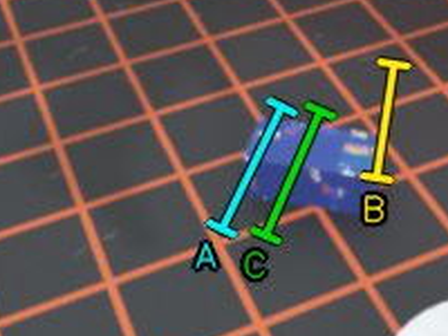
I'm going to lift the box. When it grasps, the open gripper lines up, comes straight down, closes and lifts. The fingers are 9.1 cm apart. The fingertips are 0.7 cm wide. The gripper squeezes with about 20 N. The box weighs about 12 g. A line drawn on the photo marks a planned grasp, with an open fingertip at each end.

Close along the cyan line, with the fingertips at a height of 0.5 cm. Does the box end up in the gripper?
Yes
